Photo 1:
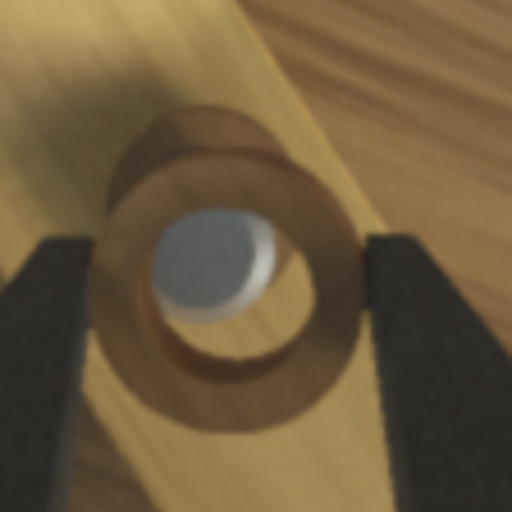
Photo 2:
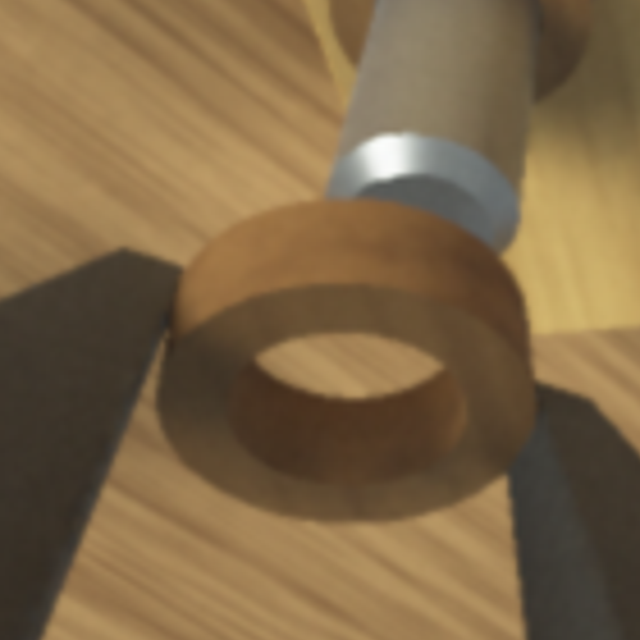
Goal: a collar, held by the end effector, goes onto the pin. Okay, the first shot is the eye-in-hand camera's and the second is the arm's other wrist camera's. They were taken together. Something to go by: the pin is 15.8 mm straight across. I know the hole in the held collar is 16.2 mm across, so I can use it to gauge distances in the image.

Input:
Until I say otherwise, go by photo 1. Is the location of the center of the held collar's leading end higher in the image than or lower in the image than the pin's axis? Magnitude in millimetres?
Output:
0 mm
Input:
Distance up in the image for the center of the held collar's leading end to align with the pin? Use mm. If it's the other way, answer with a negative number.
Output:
0
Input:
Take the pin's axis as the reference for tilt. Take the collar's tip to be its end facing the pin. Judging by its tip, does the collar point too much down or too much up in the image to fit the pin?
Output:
up
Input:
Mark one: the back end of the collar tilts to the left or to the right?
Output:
left
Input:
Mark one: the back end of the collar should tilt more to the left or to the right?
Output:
right
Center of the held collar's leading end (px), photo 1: x=234, y=275
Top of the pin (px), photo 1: x=200, y=254
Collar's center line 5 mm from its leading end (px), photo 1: x=228, y=288
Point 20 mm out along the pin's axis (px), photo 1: x=195, y=296
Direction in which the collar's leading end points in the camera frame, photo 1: [0.13, -0.04, 0.99]
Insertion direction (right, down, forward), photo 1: [0.01, 0.00, 1.00]
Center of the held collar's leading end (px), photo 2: x=350, y=324
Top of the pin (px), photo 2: x=418, y=228
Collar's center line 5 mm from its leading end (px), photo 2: x=348, y=380
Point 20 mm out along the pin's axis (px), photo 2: x=379, y=438
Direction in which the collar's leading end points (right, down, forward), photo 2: [0.01, -0.61, 0.79]
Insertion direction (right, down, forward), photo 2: [0.14, -0.60, 0.78]
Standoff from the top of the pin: 11 mm
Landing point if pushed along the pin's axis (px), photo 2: x=375, y=215
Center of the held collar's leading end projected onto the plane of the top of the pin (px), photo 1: x=233, y=253
